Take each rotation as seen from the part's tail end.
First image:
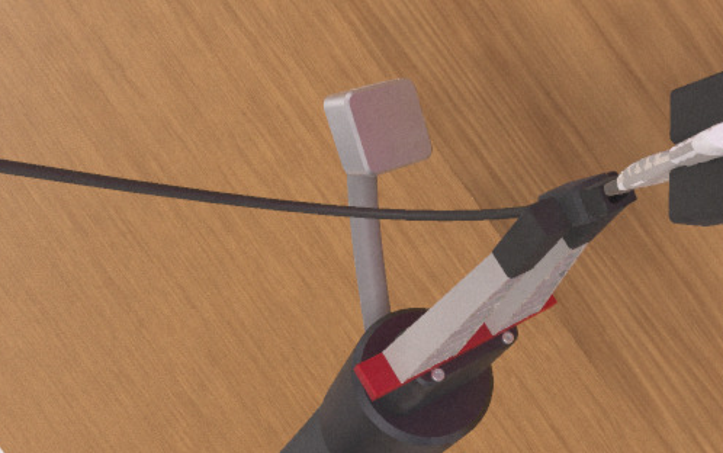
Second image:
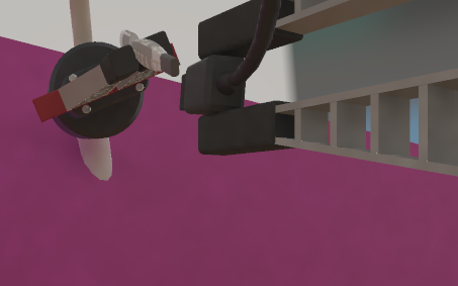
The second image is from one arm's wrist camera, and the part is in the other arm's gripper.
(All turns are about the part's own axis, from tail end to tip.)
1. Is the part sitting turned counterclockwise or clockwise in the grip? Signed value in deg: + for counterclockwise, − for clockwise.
12.3

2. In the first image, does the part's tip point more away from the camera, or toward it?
Away

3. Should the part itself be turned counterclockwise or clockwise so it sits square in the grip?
Clockwise
